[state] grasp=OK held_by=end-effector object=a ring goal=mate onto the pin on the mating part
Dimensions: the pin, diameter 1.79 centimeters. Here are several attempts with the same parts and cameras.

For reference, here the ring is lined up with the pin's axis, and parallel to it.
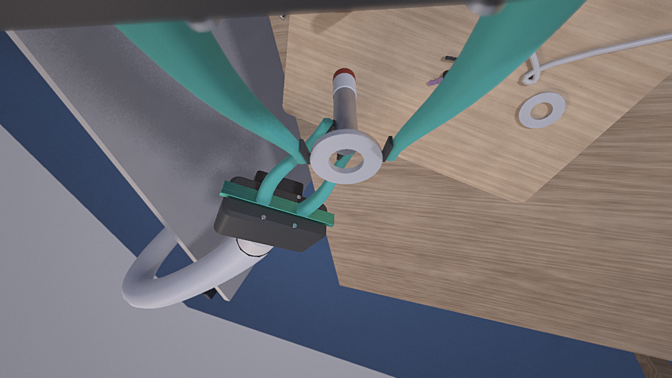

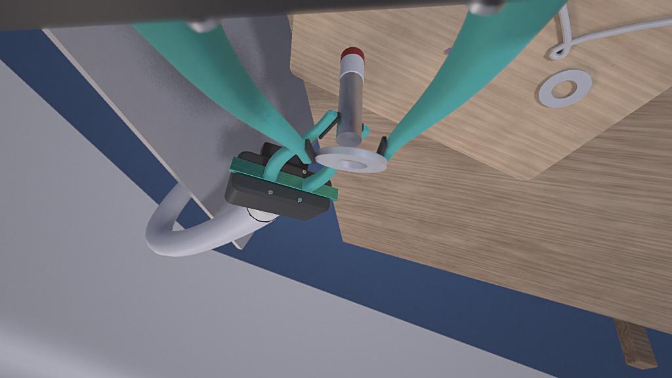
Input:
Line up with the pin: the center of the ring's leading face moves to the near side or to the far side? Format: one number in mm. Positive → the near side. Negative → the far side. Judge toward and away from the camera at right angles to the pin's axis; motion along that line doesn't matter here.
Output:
-3

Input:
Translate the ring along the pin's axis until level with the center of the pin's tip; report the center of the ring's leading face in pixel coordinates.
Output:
(351, 137)

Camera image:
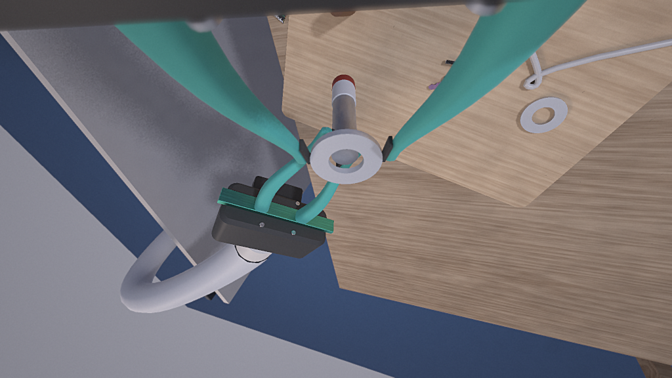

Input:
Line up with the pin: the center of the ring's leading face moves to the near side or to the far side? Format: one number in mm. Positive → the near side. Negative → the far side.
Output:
-1

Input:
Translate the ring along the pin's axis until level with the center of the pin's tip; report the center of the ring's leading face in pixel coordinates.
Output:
(346, 154)

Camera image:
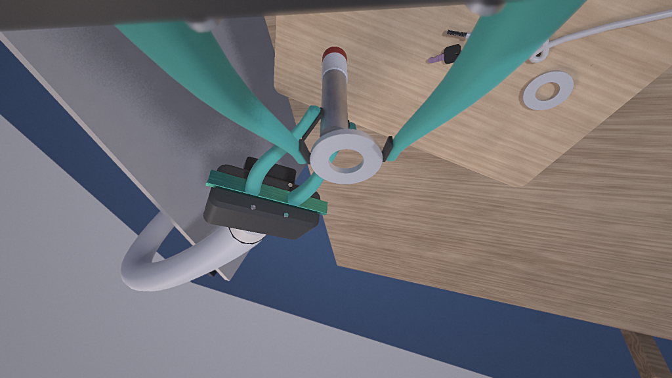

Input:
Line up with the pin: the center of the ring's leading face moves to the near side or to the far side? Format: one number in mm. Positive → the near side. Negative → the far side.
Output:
12

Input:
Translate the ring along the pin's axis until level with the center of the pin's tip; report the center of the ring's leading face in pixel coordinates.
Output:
(345, 149)

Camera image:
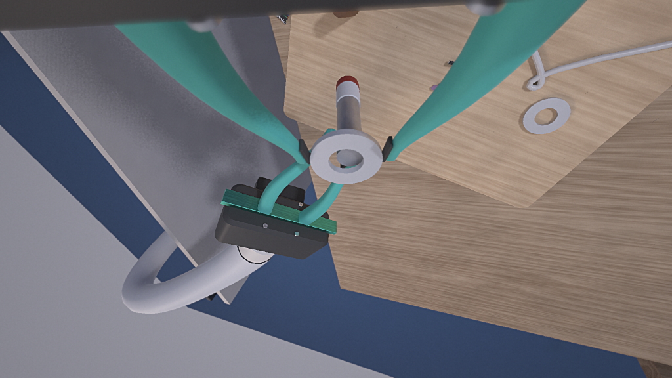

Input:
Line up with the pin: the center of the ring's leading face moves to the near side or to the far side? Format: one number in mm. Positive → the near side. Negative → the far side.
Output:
-2

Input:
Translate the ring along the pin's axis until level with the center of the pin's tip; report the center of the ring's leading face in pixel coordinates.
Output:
(346, 155)

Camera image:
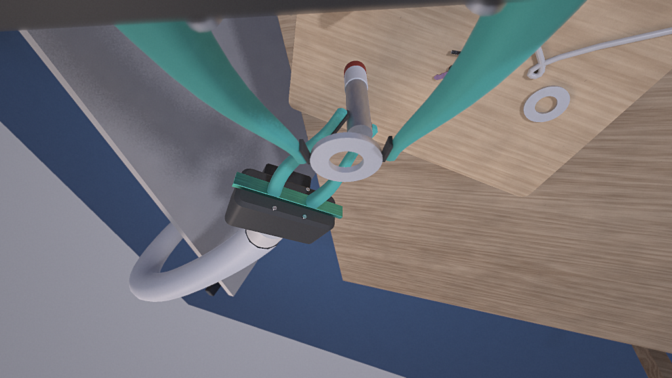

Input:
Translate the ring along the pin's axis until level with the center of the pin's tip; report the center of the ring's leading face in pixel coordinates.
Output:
(345, 136)

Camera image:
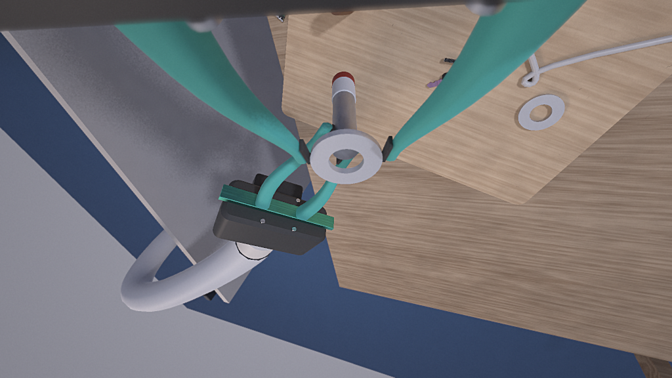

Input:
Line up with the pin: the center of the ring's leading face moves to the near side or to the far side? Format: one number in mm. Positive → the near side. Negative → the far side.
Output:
-1

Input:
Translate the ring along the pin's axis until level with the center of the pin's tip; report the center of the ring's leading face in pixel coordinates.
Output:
(345, 149)

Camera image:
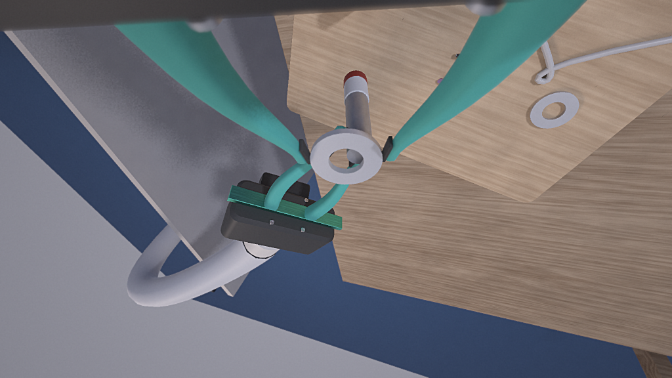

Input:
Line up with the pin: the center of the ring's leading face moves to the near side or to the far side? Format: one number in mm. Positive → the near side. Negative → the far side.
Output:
-1

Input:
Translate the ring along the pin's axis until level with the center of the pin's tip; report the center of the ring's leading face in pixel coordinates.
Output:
(346, 155)
